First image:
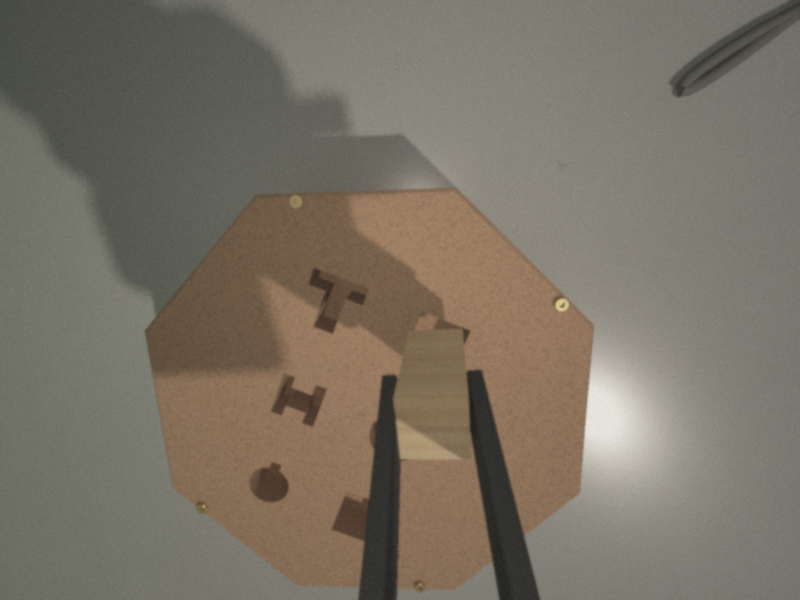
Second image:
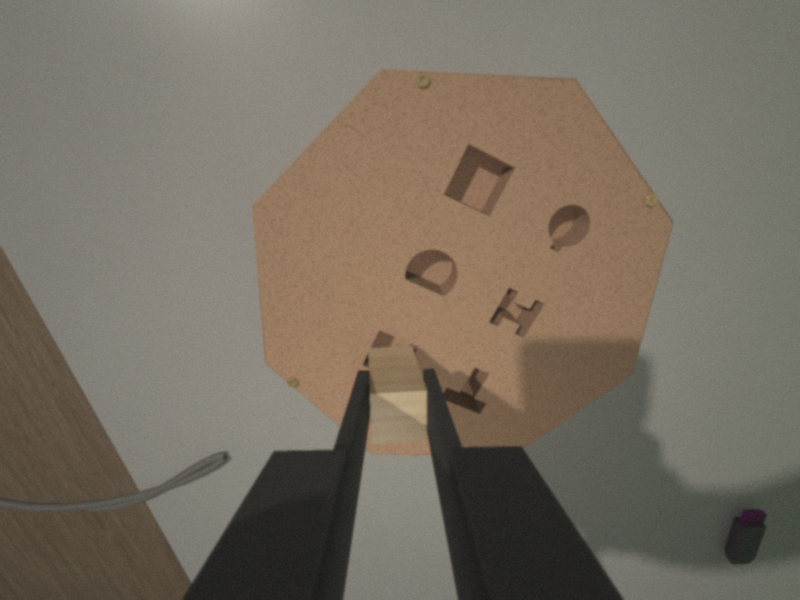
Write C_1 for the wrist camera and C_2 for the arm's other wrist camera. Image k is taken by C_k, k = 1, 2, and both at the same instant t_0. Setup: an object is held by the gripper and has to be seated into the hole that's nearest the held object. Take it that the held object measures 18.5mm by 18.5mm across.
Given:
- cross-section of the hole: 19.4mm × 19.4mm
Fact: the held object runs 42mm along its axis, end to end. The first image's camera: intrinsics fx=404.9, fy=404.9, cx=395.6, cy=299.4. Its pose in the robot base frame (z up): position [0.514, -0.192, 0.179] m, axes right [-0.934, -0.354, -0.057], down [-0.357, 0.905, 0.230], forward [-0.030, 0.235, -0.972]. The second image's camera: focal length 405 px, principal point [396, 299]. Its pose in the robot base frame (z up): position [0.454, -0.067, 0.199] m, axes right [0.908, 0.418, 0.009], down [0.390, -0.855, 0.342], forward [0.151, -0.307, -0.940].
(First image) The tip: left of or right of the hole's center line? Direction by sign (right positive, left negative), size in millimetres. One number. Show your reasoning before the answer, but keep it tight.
Tip at [436, 353], hole at [436, 344]
Gap along the axis ≈ 10.2 mm
Pushed straight in, it lands at [435, 344]
Its miss has a component of 0.8 px left
Scale that way ≈ 2.69 px/mm
Offset = 0.8 / 2.69 = 0.3 mm
So: -0.3
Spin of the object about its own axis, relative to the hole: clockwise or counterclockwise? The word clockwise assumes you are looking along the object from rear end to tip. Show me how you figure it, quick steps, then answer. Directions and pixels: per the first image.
Across its tip, its midline runs from [410, 354] to [463, 353]
Matched to the hole, that would run from [412, 344] to [461, 363]
So it's rolled about 26° counterclockwise
So: Counterclockwise
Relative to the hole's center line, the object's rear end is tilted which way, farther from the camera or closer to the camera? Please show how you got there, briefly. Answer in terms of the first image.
If it were straight, the object would be seen about 21° from end-on
It's seen about 27° from end-on
Its rear end leans 27 - 21 = 6° farther from the camera, so its tip points closer to the camera
So: Farther
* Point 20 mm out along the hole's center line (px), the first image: [439, 365]
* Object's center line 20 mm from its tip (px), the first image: [435, 384]
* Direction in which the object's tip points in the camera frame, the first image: [0.12, -0.34, 0.93]
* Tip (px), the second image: [390, 367]
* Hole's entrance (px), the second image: [390, 355]
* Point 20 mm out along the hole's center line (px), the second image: [389, 379]
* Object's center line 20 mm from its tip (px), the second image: [394, 388]
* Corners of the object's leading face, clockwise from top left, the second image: [368, 348], [411, 346], [412, 386], [369, 388]
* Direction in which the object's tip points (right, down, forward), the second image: [-0.08, -0.24, 0.97]
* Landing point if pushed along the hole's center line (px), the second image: [390, 356]
